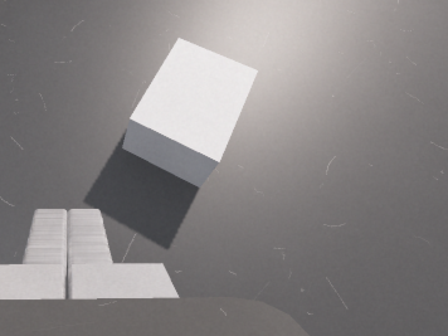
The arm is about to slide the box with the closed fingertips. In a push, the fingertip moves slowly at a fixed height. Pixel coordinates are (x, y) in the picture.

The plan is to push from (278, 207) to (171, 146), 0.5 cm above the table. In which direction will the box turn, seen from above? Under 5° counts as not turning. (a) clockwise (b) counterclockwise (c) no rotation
a

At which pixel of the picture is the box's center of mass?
(188, 109)
